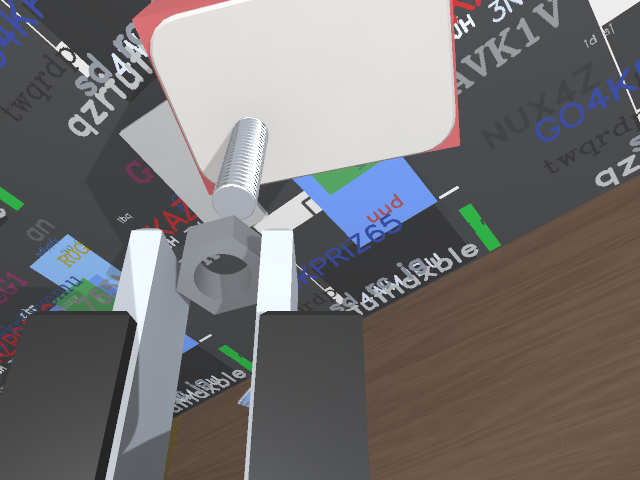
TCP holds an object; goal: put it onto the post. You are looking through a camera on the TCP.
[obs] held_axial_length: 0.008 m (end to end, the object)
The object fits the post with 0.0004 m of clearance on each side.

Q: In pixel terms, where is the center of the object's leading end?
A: x=225, y=253

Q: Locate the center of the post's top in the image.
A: x=233, y=203

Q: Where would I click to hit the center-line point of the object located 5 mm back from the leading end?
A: x=224, y=267

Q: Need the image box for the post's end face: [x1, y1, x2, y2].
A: [211, 185, 255, 221]

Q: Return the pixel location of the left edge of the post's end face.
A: x=211, y=198

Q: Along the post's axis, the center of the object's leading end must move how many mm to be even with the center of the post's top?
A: 12.7 mm

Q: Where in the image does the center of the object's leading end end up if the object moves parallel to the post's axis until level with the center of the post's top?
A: x=233, y=216

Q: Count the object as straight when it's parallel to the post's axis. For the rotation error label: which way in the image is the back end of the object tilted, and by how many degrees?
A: Right, 5°

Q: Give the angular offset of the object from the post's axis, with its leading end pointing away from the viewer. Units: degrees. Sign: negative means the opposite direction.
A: 8

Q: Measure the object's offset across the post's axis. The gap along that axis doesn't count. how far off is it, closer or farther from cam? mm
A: farther, 3.4 mm
